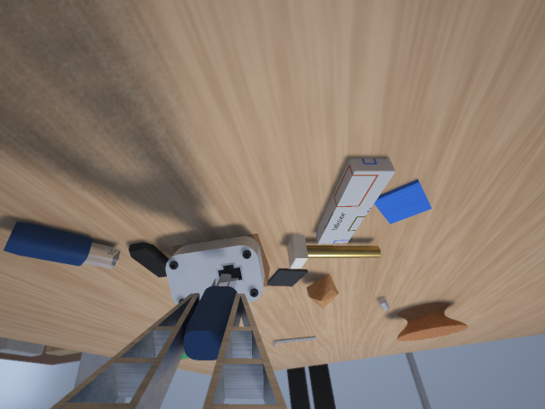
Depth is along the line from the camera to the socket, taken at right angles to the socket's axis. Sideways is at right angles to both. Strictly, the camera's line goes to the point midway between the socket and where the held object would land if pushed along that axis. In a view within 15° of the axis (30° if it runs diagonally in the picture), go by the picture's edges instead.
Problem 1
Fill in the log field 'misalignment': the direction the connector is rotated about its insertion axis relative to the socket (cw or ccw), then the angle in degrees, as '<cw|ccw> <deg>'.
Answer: cw 9
